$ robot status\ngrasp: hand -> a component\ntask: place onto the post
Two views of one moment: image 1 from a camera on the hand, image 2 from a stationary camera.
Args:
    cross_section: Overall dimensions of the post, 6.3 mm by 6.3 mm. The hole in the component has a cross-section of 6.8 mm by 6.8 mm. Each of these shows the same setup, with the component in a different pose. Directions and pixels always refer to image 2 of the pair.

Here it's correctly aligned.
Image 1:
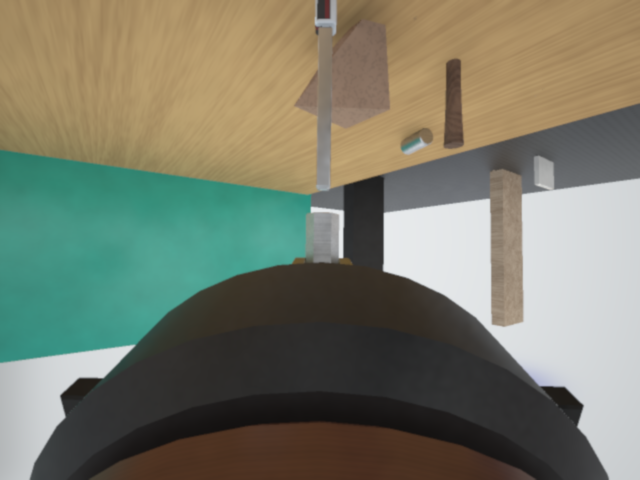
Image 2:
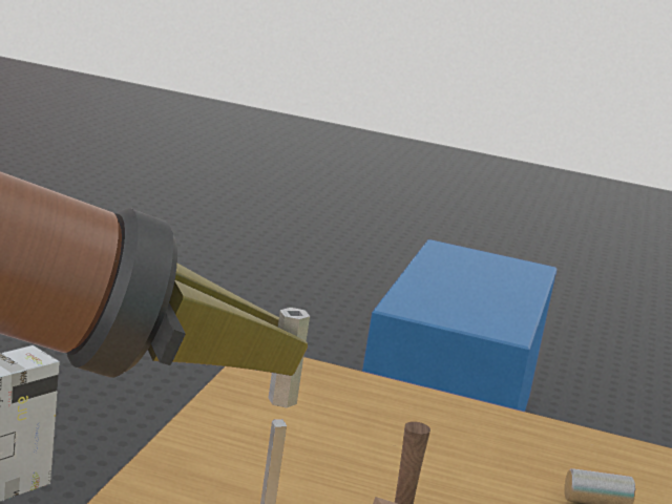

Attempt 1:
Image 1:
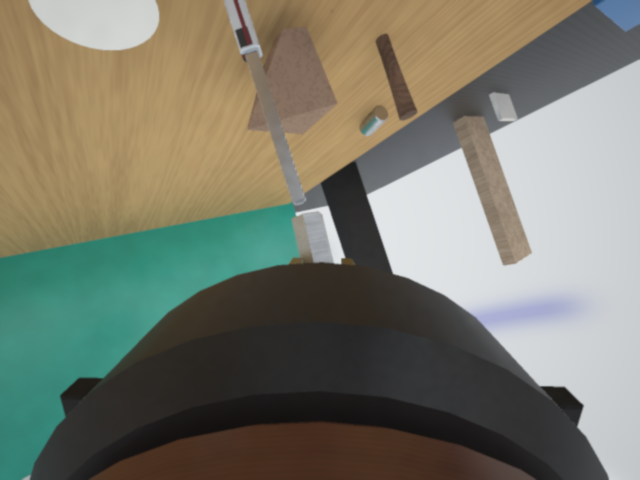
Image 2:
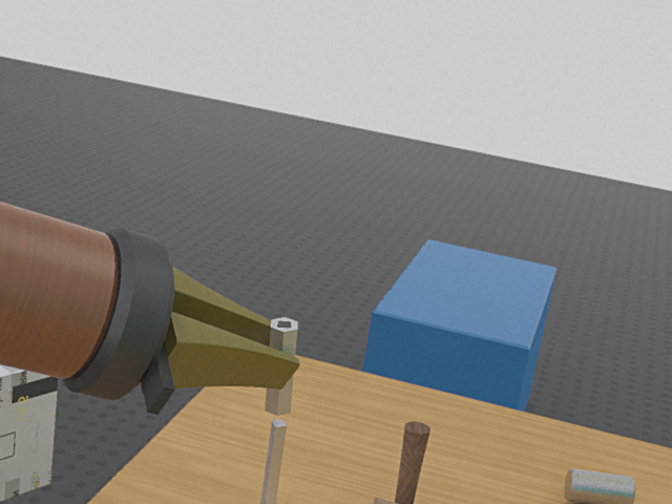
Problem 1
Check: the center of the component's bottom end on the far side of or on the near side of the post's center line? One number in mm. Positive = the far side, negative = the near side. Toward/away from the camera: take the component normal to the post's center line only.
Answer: 0.7

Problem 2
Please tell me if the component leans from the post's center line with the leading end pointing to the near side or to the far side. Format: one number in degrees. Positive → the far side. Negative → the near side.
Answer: 7

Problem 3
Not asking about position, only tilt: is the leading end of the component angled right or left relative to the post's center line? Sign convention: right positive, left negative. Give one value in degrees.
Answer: 3

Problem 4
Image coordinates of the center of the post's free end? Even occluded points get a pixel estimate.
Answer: x=279, y=421

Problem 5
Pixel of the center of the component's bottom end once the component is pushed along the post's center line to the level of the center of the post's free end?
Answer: x=276, y=419

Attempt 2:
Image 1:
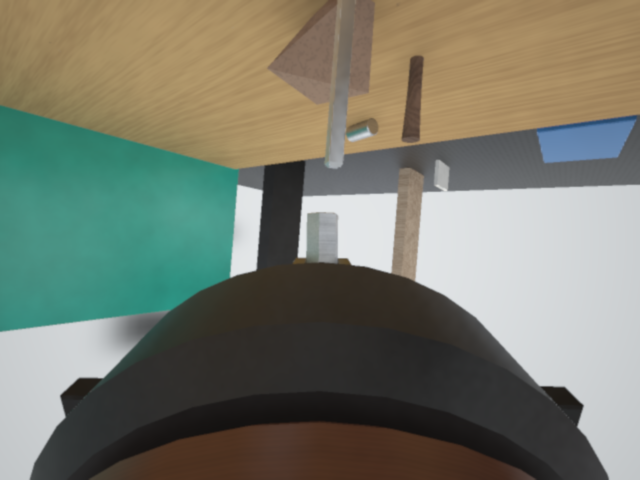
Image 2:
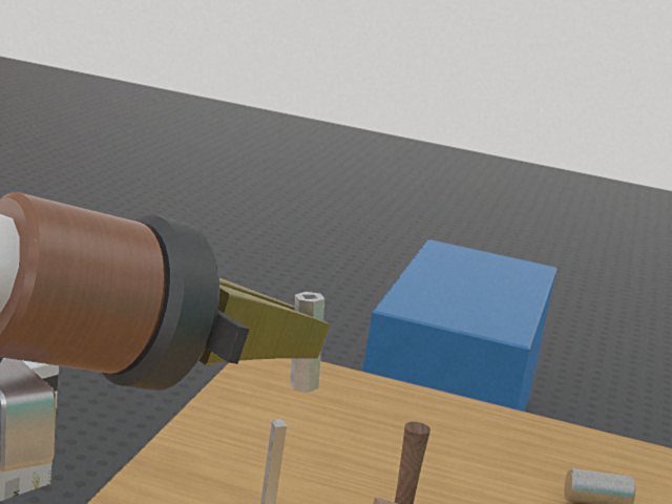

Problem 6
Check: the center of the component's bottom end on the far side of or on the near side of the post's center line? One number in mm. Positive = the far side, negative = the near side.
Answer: 3.9

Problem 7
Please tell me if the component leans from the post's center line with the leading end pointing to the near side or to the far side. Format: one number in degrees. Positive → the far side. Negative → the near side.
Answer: -1

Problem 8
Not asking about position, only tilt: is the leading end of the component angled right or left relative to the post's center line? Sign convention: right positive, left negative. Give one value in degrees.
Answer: 4

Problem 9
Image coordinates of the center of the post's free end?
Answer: x=279, y=421

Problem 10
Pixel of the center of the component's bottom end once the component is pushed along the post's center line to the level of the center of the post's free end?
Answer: x=299, y=420

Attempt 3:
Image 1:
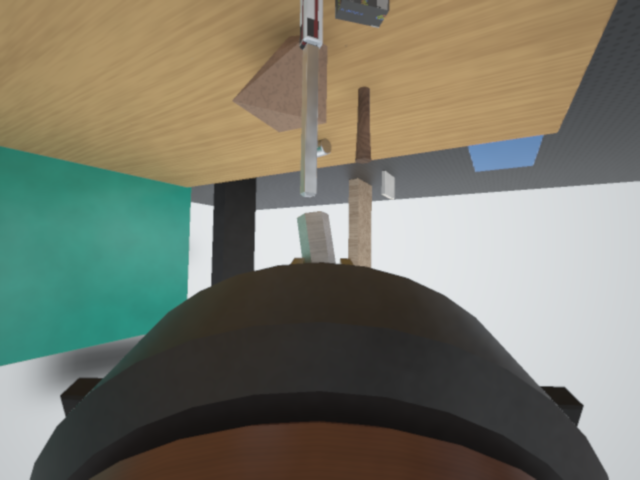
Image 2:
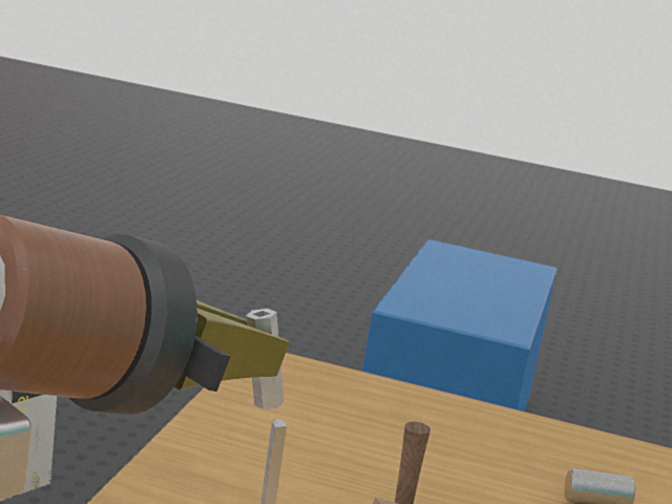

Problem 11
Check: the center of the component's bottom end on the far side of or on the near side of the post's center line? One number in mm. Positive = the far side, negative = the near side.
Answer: -2.8

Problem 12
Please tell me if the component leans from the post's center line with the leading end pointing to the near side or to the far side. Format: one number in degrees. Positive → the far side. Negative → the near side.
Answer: -1

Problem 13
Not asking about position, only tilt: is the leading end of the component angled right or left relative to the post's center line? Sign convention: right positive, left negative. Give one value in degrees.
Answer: 12

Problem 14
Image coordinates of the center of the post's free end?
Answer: x=279, y=421

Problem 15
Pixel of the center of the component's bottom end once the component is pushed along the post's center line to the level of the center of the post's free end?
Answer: x=266, y=421

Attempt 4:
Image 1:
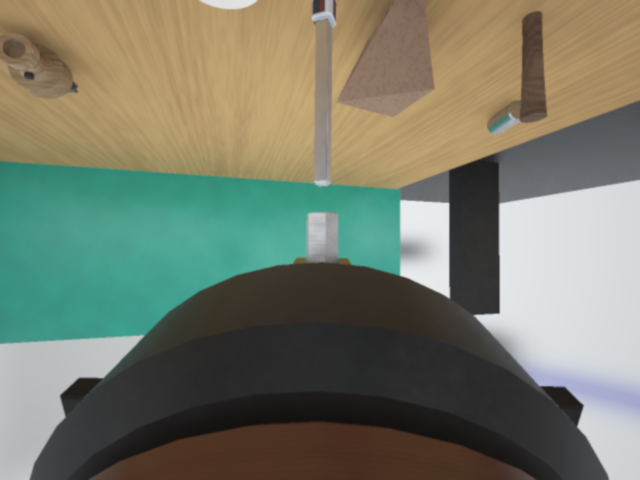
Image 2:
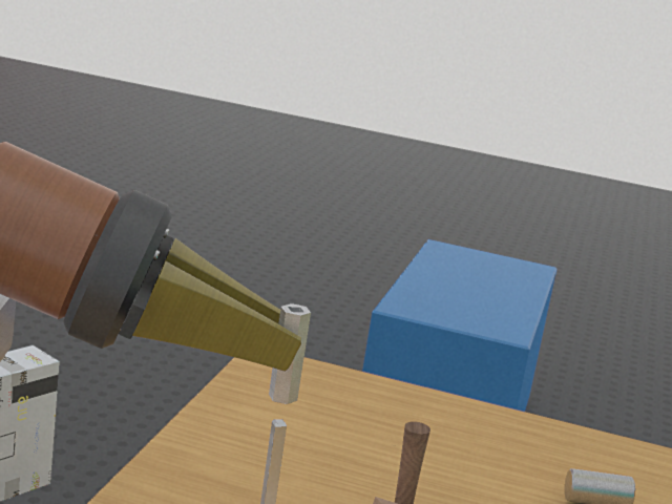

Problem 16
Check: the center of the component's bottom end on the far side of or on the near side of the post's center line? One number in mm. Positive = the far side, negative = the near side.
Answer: 0.0

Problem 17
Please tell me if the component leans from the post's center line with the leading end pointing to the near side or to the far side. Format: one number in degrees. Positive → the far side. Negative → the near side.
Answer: 0

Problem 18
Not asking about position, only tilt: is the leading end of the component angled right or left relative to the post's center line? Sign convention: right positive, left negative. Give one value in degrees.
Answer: 0

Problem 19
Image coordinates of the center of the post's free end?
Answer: x=279, y=421

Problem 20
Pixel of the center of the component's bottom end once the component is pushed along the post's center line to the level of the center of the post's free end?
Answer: x=279, y=421

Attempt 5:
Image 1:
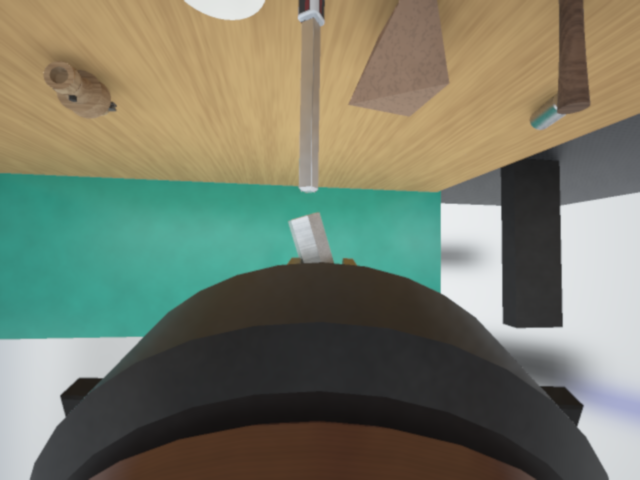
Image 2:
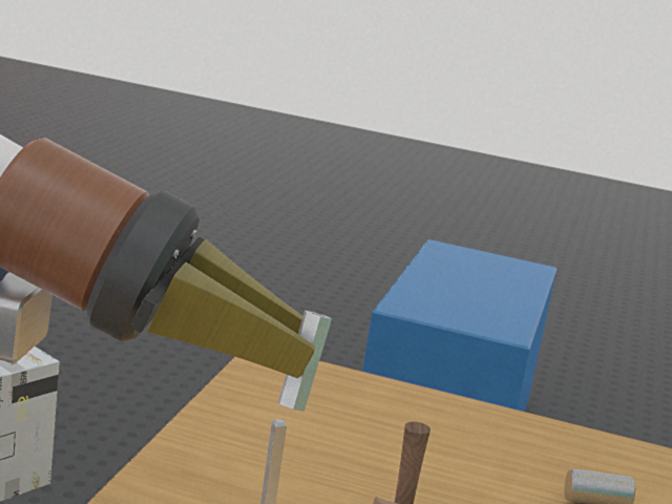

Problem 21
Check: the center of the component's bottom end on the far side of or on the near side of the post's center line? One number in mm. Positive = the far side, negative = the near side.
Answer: -2.8

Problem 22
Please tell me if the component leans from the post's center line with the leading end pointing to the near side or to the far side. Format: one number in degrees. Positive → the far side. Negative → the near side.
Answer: -16

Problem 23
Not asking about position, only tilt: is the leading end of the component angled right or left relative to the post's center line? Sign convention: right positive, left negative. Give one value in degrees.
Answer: -8

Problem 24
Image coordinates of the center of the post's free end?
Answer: x=279, y=421

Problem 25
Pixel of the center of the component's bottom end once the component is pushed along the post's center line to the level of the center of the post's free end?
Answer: x=288, y=424
